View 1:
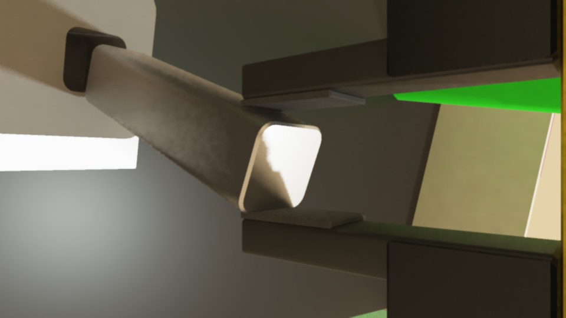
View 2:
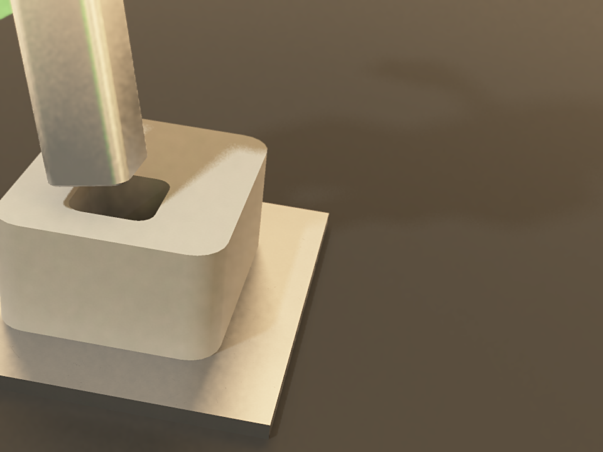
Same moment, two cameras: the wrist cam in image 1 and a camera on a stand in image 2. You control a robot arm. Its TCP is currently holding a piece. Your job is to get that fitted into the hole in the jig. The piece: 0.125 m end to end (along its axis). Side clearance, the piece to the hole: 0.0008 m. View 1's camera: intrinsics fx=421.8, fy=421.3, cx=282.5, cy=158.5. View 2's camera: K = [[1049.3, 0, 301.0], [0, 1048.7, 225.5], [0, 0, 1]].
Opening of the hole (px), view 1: (96, 63)
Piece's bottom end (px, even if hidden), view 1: (118, 78)
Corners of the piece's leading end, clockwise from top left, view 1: (95, 44), (149, 56), (138, 108), (84, 101)
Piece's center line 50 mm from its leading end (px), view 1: (167, 105)
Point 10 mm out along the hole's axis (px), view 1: (106, 63)
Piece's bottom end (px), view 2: (99, 170)
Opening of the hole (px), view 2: (120, 194)
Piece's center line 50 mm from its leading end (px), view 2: (74, 34)
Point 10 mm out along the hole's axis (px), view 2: (120, 171)
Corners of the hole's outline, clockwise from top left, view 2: (92, 168), (173, 181), (150, 223), (63, 208)
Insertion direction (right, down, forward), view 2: [-0.10, 0.85, 0.51]
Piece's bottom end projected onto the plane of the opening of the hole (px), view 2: (99, 199)
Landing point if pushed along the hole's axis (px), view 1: (106, 76)
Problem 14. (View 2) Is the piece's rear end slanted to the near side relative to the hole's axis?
No
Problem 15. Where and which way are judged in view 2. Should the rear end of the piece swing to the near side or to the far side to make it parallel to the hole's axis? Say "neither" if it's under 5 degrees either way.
Near side
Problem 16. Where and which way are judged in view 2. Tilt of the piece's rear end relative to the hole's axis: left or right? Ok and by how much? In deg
Left, 10 degrees
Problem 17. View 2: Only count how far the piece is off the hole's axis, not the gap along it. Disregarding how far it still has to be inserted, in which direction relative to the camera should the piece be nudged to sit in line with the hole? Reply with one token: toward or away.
away
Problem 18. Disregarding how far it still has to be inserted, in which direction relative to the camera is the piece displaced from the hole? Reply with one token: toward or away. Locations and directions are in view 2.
toward
